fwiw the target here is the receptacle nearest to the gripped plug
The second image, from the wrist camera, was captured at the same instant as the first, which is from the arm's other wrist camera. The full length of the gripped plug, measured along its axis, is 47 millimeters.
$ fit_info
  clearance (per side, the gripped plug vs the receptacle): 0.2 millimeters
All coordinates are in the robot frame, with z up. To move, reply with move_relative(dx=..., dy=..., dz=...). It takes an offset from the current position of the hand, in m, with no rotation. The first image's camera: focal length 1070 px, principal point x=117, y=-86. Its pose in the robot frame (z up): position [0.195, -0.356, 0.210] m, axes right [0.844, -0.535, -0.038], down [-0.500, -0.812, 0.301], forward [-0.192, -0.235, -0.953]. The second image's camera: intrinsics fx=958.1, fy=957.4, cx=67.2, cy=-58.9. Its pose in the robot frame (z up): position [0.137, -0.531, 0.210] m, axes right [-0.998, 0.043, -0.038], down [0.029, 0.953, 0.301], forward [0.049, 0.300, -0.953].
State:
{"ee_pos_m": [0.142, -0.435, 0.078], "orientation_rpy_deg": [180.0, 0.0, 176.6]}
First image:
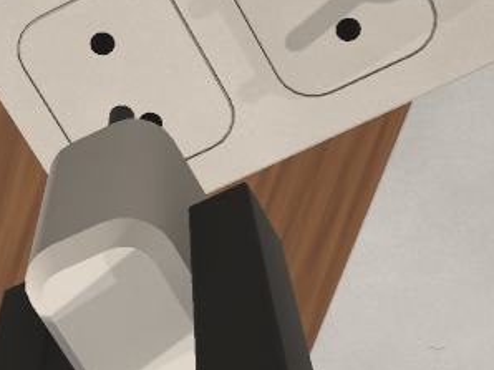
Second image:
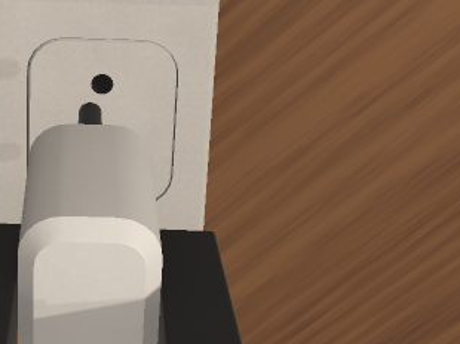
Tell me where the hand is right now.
[0.142, -0.435, 0.078]
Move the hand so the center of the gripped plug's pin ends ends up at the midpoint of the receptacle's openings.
move_relative(dx=-0.002, dy=0.005, dz=-0.022)
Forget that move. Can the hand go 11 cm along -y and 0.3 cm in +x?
move_relative(dx=0.003, dy=-0.110, dz=0.000)
